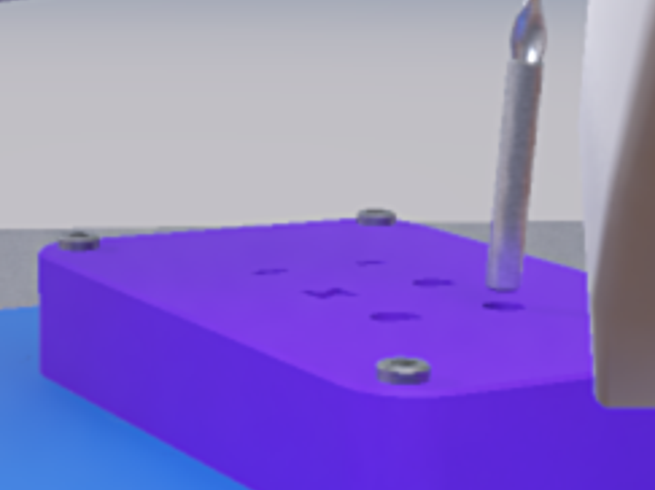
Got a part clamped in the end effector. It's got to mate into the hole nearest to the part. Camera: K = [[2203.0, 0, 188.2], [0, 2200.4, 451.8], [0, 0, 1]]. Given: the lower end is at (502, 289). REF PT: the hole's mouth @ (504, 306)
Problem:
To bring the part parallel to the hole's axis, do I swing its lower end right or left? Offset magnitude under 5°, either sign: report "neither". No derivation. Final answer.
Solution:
neither
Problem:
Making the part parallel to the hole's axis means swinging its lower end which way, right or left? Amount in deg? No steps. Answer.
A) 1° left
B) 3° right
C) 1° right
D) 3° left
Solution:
B
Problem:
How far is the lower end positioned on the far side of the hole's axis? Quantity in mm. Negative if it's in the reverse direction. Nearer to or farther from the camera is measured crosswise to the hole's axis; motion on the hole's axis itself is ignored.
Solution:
0
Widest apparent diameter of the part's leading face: 36 px
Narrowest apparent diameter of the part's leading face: 7 px
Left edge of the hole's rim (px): (483, 305)
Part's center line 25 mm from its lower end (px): (526, 52)
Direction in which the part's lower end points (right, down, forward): [-0.06, 0.95, 0.29]
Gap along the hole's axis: 2 mm
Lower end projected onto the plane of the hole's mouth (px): (501, 306)
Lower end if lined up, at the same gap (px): (505, 289)
